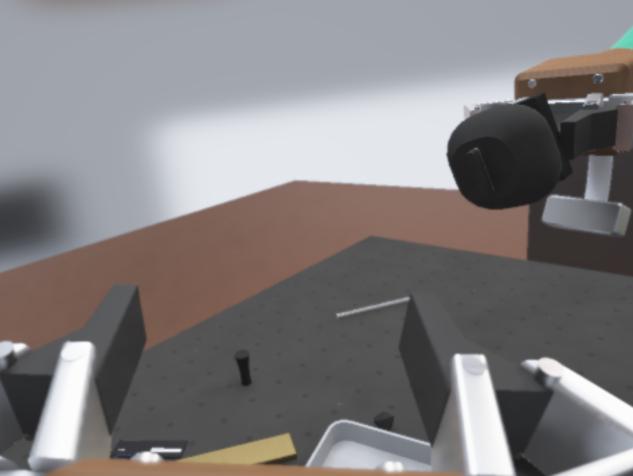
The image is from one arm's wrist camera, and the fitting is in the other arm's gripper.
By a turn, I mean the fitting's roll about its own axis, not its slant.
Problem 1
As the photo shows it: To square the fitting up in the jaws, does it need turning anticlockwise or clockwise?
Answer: clockwise

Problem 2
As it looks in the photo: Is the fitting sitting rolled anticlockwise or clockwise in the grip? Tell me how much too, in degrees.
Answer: anticlockwise, 18.8°
